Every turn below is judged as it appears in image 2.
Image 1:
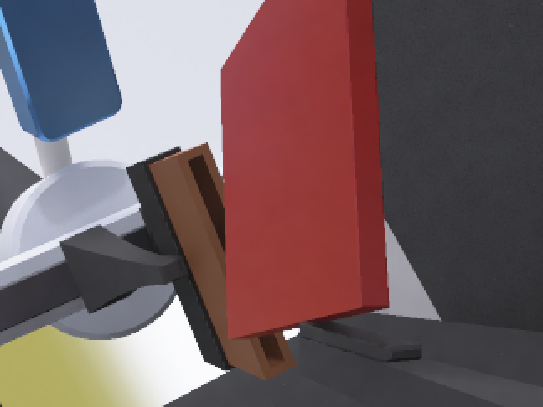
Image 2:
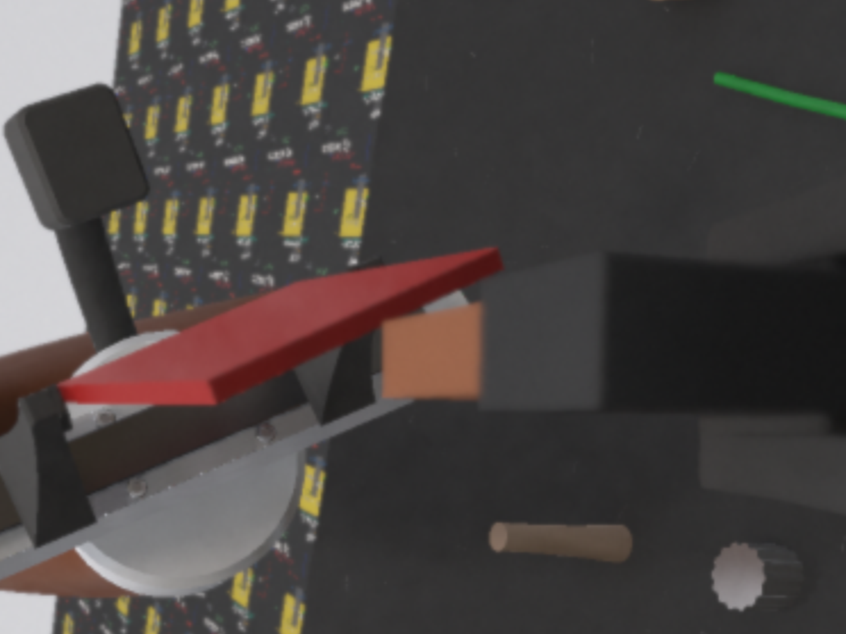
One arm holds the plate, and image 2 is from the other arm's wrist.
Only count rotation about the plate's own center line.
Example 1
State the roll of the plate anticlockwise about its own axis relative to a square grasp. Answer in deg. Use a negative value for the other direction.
0
